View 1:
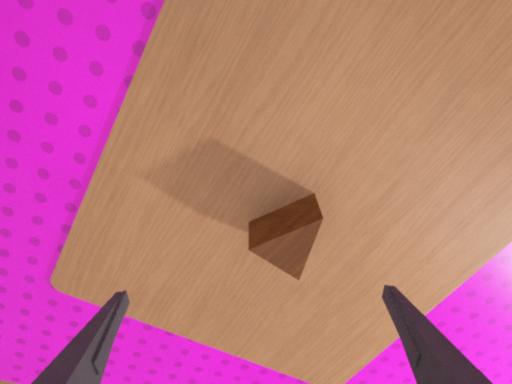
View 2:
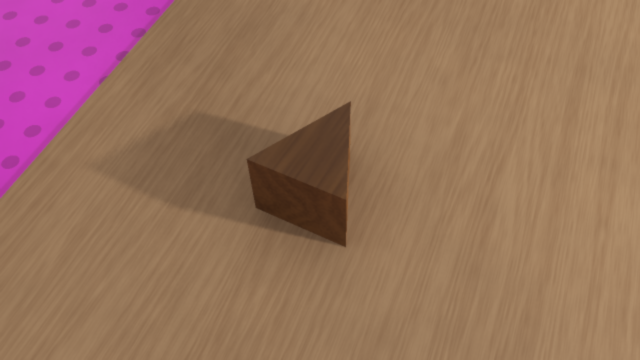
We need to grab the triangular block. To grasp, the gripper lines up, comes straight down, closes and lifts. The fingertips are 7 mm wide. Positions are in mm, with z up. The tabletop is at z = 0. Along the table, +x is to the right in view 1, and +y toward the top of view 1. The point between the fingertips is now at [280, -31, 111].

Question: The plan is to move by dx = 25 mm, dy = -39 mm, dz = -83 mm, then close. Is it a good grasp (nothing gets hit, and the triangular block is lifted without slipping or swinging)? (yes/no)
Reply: yes
